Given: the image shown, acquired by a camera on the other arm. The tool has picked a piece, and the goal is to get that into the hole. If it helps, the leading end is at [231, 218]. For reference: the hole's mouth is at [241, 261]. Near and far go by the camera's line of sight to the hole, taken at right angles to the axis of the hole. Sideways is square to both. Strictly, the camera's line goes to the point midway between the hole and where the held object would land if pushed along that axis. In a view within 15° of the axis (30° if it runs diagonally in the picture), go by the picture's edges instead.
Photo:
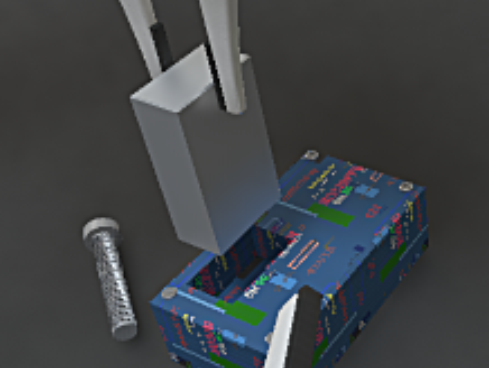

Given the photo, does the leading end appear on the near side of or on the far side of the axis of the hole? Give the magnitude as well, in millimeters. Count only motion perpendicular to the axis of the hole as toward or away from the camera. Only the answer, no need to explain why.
1 mm to the far side
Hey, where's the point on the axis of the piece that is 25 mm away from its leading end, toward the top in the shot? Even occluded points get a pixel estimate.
[216, 165]
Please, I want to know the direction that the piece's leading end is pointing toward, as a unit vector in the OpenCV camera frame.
[0.03, 0.74, 0.67]
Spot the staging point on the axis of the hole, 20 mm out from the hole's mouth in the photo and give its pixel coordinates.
[230, 223]
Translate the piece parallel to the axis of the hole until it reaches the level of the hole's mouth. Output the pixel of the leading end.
[242, 260]
